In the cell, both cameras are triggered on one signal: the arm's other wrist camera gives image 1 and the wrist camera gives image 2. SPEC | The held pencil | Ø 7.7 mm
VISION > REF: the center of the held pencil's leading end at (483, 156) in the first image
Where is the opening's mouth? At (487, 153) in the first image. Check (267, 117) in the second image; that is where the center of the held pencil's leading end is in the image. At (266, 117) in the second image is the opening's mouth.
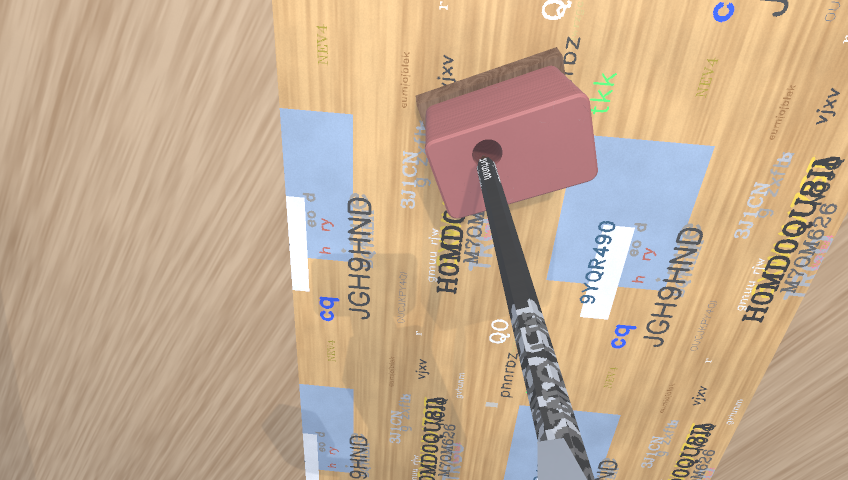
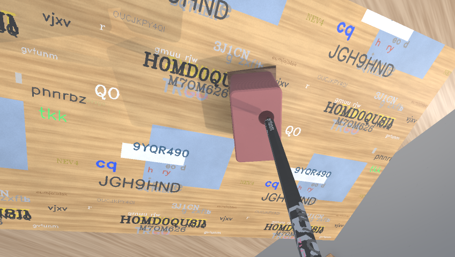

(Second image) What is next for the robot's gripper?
It's lined up and straight, so guide it straight in.
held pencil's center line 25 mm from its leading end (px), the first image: (490, 183)
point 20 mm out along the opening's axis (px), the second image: (269, 129)
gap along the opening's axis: 2.6 mm
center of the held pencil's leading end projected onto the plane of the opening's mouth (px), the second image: (267, 115)
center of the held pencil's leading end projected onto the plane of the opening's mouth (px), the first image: (482, 153)
